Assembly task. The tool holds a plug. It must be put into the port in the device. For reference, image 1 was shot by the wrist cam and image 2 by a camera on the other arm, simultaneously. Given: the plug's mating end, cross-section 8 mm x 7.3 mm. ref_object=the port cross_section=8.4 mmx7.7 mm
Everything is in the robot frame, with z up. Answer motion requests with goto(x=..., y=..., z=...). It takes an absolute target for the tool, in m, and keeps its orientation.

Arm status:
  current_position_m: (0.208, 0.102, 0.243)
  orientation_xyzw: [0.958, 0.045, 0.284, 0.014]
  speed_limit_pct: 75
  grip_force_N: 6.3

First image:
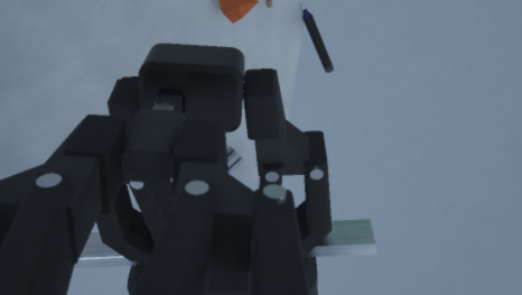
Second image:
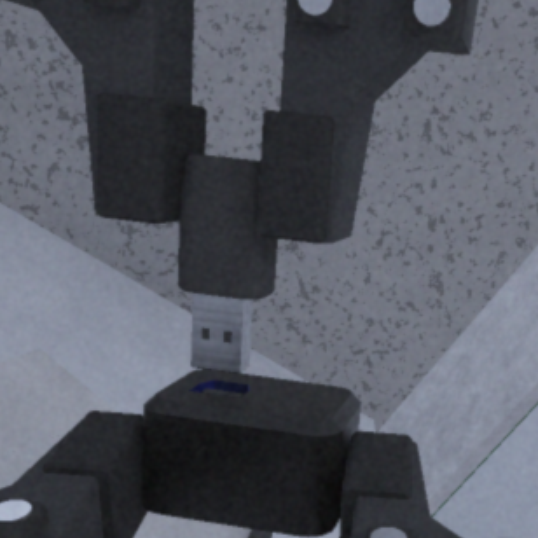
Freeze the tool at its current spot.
goto(x=0.208, y=0.102, z=0.243)
